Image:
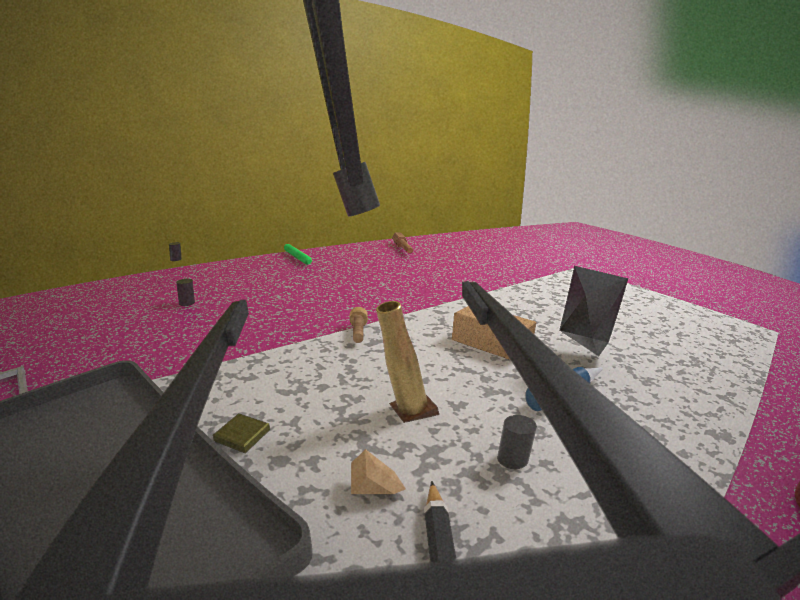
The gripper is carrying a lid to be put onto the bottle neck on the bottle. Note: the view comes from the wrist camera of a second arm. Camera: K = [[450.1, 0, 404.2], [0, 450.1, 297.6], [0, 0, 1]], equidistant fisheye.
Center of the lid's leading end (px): (364, 210)
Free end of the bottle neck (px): (388, 306)
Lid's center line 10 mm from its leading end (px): (356, 188)
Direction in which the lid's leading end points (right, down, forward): [0.31, 0.90, 0.30]
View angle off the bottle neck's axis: 64.3 deg
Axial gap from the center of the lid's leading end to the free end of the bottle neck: 44 mm
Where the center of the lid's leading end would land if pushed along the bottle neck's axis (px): (386, 302)
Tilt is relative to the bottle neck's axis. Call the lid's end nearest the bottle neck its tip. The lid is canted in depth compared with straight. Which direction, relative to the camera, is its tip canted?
Toward the camera
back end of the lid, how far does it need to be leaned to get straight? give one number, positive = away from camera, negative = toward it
-8.0°
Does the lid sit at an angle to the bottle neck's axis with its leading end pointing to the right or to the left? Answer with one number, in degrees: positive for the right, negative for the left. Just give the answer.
5.5
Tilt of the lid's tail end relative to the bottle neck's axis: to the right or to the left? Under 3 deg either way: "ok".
Left
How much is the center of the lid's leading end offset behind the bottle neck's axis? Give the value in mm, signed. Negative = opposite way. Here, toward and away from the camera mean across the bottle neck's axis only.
5
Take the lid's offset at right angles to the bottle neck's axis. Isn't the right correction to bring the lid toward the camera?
Yes
